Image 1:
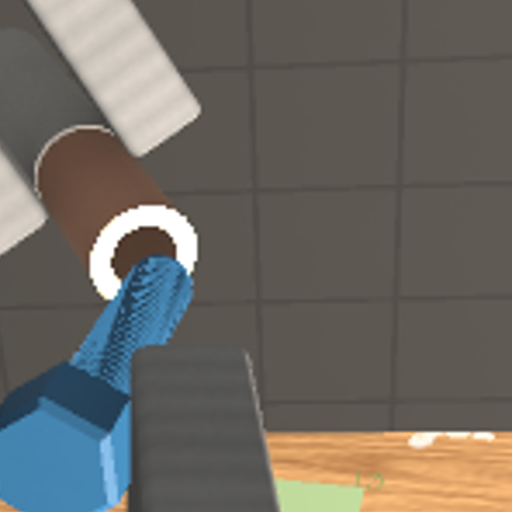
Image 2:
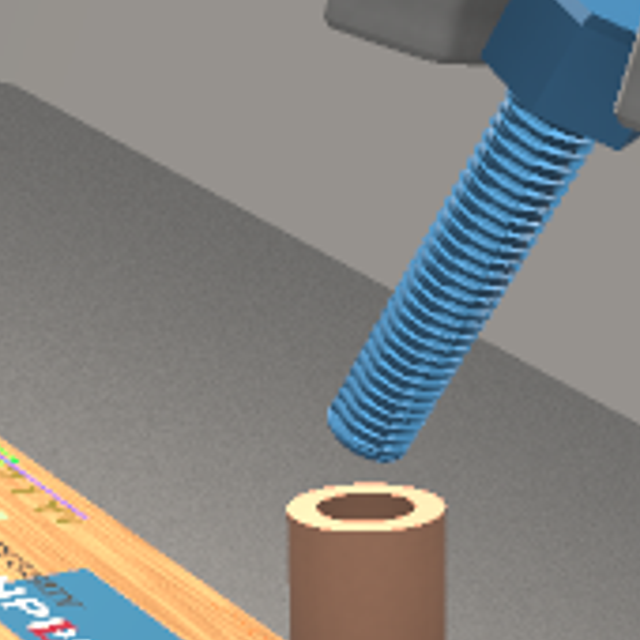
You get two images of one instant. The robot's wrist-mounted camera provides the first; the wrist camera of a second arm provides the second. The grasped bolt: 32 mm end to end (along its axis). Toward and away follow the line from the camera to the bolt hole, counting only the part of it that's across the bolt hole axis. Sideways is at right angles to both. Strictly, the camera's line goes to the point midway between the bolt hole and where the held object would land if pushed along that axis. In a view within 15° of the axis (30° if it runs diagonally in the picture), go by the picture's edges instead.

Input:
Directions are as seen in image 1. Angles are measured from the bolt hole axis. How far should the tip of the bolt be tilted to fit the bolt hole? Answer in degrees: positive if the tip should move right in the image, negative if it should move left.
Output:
-26°
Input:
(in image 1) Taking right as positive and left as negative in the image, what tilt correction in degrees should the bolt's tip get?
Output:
-26°
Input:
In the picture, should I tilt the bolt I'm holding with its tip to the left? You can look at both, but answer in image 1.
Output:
Yes
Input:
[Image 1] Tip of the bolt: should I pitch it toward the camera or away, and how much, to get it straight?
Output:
Toward, 24°
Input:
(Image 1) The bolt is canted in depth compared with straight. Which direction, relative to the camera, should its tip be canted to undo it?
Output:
Toward the camera
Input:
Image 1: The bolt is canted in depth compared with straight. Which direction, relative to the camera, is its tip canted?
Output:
Away from the camera
